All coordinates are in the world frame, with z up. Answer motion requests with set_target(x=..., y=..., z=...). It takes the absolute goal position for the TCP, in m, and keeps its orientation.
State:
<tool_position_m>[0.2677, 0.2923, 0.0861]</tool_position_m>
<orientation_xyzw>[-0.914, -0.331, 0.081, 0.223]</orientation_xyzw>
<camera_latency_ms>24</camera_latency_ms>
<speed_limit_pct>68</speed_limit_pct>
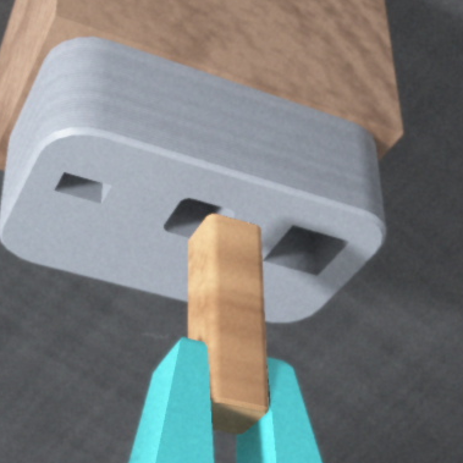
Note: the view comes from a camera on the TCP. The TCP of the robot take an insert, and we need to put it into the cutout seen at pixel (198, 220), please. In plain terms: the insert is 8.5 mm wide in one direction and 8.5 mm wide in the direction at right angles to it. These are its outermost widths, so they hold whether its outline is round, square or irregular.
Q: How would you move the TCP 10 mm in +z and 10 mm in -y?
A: set_target(x=0.2677, y=0.2823, z=0.0961)
